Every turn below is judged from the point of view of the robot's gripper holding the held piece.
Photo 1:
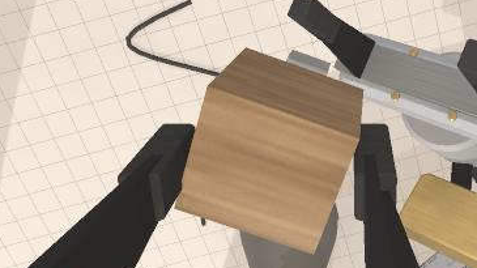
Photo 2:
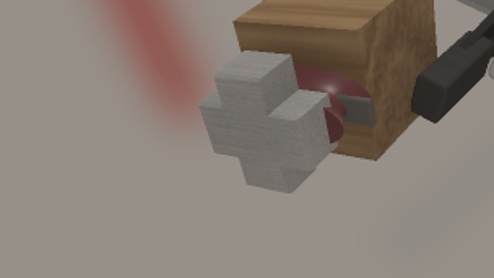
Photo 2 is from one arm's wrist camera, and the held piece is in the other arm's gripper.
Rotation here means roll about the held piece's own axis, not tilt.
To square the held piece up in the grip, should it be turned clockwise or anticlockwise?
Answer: Anticlockwise

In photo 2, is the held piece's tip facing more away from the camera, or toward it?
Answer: Toward
